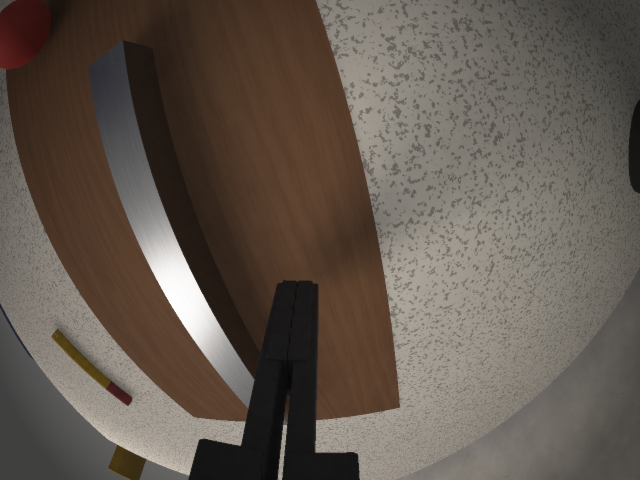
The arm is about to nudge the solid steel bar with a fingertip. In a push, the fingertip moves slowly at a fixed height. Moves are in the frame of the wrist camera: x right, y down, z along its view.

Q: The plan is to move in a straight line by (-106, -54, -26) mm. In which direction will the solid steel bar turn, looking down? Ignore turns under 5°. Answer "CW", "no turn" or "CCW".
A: CCW
